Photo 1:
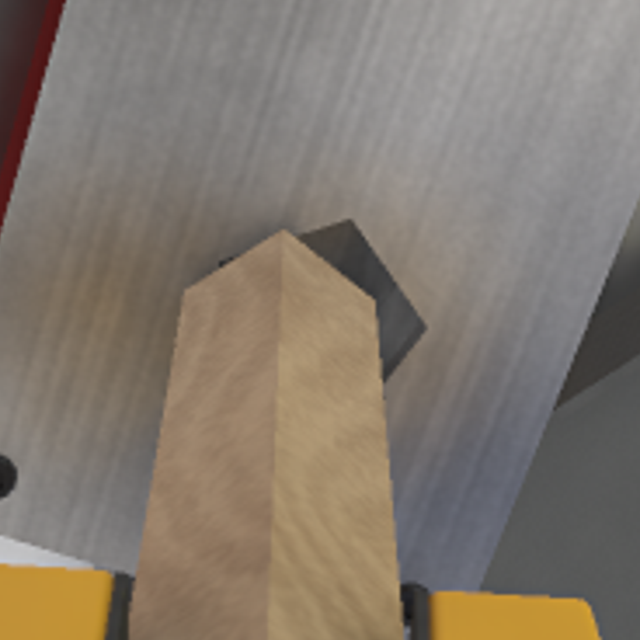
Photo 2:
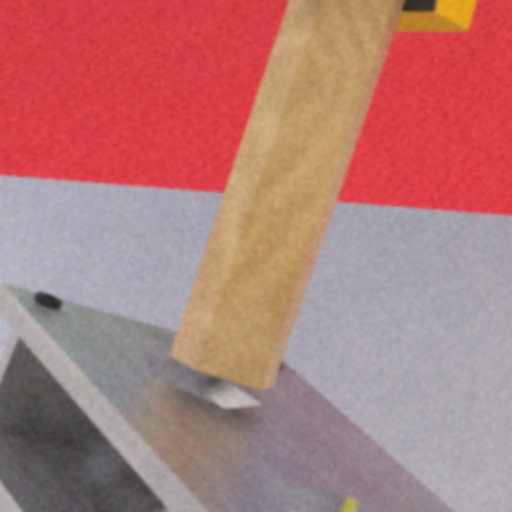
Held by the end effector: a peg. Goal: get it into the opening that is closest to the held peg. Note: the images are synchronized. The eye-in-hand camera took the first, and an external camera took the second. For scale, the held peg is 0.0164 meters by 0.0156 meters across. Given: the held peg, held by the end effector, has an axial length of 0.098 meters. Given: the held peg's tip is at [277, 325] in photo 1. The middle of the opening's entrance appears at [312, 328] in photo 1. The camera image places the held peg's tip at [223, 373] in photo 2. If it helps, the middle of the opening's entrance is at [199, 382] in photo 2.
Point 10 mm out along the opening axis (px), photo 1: [317, 356]
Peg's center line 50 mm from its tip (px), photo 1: [265, 607]
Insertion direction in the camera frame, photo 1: [0.04, -0.37, 0.93]
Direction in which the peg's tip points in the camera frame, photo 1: [0.08, -0.49, 0.87]
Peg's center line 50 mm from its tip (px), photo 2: [329, 63]
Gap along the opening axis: 2.3 mm
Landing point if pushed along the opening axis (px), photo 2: [218, 387]
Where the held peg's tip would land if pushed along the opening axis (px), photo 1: [276, 318]

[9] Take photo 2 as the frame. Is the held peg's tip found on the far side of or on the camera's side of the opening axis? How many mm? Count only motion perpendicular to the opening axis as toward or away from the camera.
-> Far side, 1.7 mm

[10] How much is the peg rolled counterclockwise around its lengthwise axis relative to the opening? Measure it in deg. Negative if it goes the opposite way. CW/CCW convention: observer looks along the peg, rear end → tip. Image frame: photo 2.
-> 15

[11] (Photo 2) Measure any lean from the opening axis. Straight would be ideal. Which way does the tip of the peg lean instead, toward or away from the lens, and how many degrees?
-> Toward the lens, 7°

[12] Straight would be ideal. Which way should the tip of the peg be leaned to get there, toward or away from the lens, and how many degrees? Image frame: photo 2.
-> Away from the lens, 7°

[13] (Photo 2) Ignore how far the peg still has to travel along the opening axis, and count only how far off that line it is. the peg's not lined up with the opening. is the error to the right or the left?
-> to the right

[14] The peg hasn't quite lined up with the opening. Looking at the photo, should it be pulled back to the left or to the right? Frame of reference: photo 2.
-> It should be pulled back to the left.

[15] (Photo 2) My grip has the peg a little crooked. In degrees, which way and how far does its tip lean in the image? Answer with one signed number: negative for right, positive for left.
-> -4°

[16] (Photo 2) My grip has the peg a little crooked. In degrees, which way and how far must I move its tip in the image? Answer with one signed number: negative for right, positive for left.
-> 4°
